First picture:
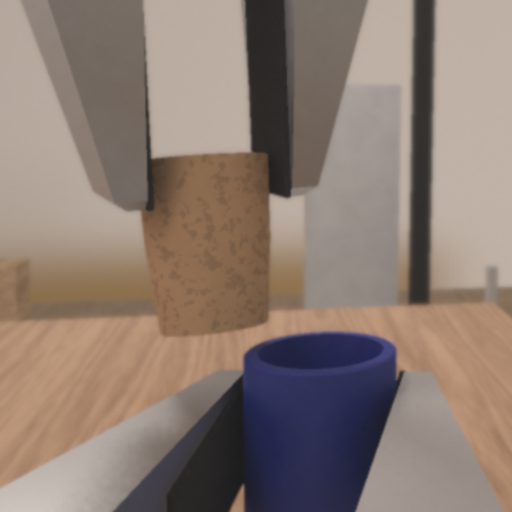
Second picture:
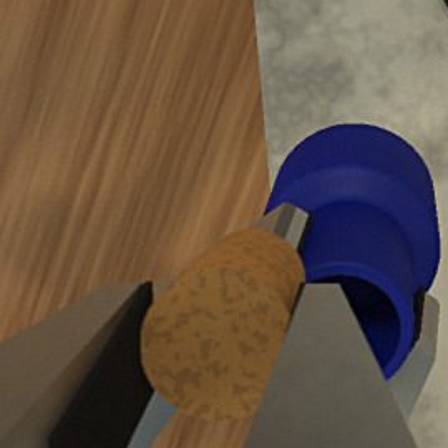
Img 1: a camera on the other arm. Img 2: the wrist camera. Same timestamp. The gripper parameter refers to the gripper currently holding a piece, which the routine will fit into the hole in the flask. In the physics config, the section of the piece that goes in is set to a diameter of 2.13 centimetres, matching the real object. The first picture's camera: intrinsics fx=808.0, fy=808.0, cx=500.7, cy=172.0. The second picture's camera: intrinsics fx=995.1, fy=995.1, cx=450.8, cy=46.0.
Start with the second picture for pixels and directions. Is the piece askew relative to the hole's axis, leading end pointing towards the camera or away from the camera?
Away
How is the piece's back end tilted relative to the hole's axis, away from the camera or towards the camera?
Towards
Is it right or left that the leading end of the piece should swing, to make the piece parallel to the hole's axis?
Left
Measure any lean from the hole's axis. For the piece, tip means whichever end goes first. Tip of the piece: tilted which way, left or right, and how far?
3° to the right
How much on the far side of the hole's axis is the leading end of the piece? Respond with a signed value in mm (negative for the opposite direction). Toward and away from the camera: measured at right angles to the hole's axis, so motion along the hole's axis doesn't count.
-9
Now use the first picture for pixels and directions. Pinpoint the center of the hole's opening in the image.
[321, 350]
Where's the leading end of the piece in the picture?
[215, 326]
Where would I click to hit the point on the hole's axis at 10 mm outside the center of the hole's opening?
[321, 295]
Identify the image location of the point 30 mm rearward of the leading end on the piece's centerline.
[203, 160]
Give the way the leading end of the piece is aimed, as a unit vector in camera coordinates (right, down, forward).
[0.08, 1.00, -0.02]
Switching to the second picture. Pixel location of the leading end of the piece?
[253, 279]
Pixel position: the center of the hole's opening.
[340, 331]
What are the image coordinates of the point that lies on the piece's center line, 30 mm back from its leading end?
[218, 344]
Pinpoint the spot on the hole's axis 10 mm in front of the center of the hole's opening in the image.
[337, 359]
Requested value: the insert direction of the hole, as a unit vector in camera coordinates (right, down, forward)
[-0.06, -0.20, 0.98]
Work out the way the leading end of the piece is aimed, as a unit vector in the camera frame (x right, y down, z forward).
[-0.03, -0.08, 1.00]
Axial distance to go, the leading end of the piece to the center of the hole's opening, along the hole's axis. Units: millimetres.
4 mm
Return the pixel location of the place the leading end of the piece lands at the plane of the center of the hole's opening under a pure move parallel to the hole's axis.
[255, 270]
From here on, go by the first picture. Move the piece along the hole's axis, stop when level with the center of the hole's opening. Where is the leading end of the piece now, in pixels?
[215, 347]
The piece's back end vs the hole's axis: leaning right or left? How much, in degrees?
Left, 4°
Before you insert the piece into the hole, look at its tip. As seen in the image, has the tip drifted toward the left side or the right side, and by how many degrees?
The right side, 4 degrees
